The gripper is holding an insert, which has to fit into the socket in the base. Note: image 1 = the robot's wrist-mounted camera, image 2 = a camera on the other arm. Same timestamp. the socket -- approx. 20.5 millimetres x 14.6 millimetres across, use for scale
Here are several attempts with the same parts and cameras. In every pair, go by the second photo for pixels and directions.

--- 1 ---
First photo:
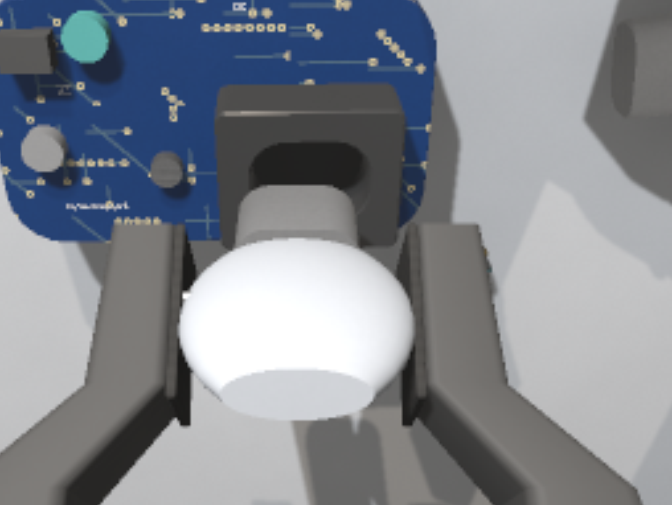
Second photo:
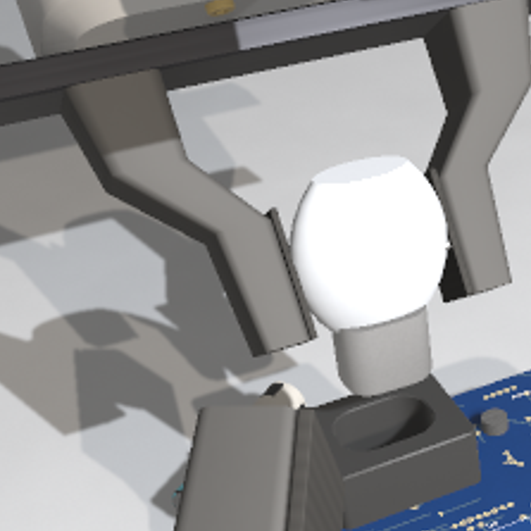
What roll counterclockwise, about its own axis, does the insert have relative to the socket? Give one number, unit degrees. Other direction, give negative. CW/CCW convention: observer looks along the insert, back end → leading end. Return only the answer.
0.0

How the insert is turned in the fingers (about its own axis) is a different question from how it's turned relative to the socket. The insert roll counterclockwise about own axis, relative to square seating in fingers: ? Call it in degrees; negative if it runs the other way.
0.0

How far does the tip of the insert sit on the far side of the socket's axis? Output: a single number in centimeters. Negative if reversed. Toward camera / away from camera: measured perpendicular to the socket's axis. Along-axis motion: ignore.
0.19

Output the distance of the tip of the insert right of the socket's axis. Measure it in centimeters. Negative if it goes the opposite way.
0.22

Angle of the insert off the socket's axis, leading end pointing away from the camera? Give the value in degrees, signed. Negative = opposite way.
-0.3
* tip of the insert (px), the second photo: (385, 373)
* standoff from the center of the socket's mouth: 1.07 cm

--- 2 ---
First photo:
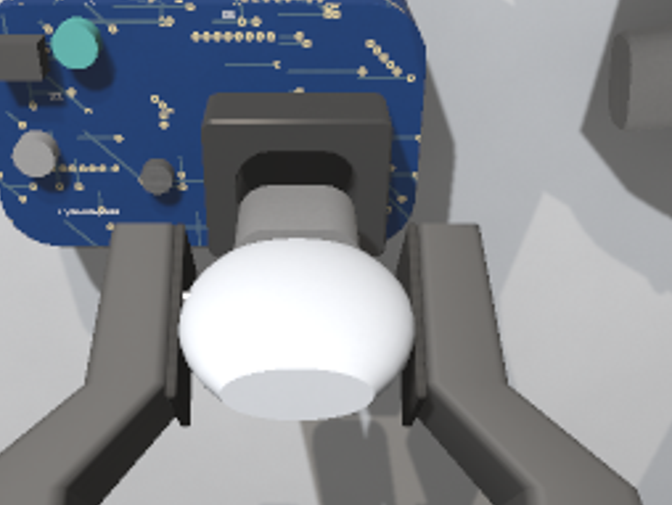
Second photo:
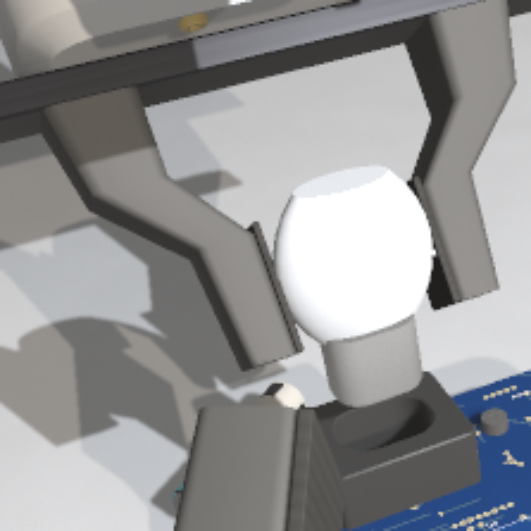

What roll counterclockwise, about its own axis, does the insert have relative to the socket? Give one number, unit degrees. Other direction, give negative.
0.0

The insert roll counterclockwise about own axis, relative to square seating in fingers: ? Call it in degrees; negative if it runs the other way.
0.0

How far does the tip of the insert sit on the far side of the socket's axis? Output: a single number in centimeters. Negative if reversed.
0.00

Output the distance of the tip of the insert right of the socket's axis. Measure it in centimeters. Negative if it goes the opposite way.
0.00

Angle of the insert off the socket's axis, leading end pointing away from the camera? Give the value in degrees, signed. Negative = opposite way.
0.0
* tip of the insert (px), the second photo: (376, 382)
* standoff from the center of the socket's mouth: 1.01 cm
